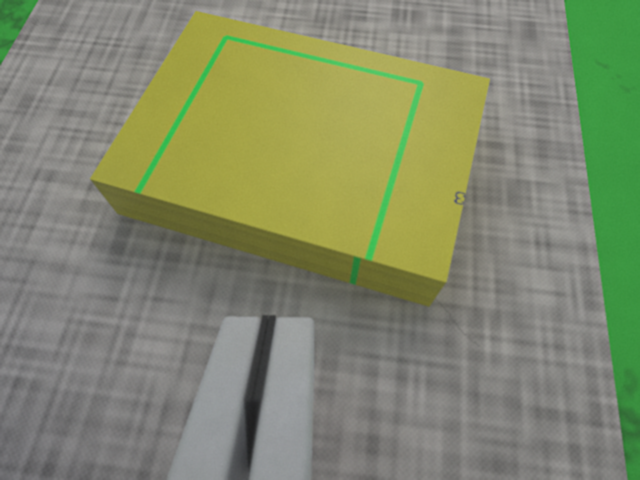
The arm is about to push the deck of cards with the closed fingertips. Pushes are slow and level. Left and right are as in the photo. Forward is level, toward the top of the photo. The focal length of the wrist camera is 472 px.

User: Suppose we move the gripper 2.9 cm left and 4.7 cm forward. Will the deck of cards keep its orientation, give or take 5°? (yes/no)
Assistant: no

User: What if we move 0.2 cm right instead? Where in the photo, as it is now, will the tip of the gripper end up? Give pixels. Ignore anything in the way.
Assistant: [278, 346]

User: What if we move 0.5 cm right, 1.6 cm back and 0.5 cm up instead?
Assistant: [288, 416]
